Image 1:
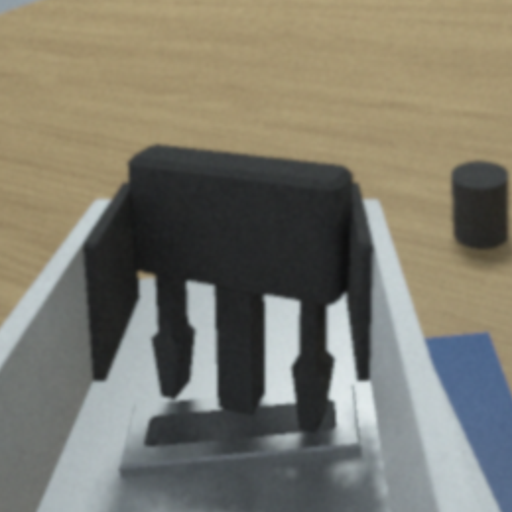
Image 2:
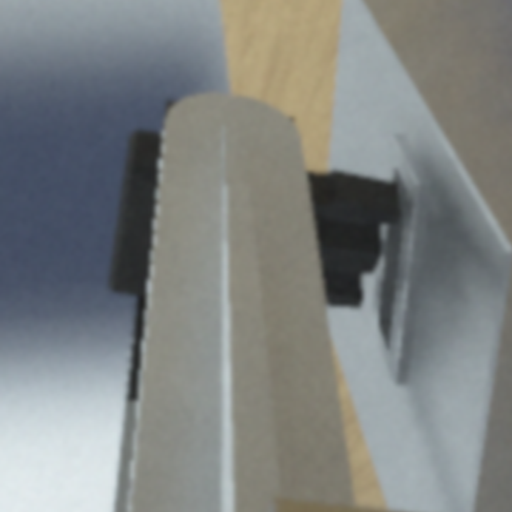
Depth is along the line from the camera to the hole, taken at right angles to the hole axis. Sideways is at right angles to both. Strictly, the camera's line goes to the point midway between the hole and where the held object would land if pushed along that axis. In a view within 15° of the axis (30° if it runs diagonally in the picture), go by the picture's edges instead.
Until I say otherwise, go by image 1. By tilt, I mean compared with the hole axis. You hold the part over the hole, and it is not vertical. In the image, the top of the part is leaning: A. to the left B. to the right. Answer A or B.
B
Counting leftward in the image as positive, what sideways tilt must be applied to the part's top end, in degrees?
8°
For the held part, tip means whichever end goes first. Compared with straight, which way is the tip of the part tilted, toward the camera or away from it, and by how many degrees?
Toward the camera, 7°
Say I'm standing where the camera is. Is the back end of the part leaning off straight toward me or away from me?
Away
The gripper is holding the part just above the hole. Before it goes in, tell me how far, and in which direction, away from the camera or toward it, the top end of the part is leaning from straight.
7 degrees, away from the camera
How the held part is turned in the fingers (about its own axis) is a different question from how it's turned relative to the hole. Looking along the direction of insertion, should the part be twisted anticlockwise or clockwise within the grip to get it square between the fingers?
anticlockwise
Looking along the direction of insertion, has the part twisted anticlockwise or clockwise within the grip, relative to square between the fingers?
clockwise
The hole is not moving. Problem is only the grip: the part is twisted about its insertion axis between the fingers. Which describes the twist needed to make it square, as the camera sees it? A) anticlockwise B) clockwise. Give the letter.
A
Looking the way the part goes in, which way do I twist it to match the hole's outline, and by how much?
Counterclockwise, 20°
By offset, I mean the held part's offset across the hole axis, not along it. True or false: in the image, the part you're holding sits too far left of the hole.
False
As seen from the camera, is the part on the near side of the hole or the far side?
far
